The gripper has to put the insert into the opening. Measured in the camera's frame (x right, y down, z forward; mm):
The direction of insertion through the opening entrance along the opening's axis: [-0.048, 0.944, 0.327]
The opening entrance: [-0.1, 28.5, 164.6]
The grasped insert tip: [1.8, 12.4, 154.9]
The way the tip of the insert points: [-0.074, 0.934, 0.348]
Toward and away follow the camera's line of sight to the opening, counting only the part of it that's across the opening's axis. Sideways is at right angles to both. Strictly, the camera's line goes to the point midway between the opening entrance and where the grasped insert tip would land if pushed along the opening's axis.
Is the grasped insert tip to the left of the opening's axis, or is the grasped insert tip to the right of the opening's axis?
Right

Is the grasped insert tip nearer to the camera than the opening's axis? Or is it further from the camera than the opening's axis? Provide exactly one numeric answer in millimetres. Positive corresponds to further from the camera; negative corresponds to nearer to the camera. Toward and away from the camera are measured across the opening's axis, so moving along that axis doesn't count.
-3.8

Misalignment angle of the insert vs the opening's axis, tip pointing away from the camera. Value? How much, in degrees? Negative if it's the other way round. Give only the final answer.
1.3

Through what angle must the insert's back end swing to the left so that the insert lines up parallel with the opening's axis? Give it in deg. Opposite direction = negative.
1.5
